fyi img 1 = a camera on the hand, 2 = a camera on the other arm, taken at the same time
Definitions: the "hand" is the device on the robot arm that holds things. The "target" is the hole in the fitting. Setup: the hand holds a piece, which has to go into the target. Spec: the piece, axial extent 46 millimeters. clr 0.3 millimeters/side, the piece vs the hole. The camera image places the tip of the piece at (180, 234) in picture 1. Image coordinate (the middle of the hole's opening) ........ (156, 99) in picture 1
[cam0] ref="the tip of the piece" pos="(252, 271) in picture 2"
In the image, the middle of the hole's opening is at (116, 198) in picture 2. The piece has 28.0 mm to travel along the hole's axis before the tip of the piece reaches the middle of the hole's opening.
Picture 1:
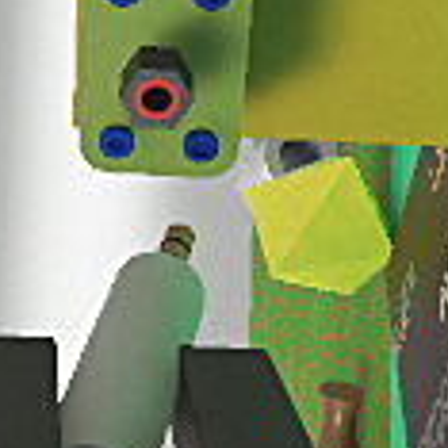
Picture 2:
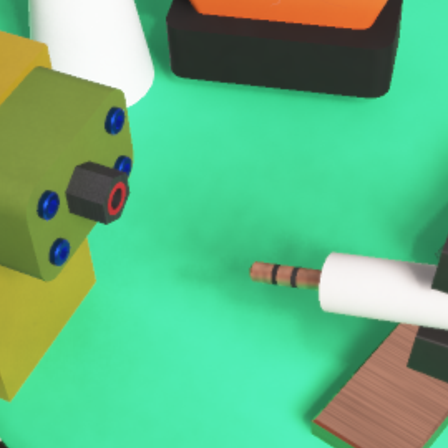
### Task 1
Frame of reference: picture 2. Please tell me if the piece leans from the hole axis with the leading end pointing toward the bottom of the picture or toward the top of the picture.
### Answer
Down
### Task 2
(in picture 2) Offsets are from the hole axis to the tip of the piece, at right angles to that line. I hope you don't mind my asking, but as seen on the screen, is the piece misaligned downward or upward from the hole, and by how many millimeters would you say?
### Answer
Downward, 4.7 mm
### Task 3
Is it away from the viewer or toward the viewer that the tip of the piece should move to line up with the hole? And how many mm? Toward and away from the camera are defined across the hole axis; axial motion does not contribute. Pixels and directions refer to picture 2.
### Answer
Away, 0.1 mm
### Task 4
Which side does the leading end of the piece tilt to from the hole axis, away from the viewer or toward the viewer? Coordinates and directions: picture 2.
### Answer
Away
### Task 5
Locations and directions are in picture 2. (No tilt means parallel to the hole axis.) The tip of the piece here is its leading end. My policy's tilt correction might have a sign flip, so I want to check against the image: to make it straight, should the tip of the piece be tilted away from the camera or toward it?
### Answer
The tip should be tilted toward the camera.
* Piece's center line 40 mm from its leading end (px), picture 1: (106, 436)
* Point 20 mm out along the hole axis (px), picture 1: (157, 171)
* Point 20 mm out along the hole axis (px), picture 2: (218, 231)
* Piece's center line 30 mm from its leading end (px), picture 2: (424, 294)
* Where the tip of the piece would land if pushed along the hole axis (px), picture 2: (108, 223)
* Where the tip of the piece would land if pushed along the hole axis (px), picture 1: (176, 125)
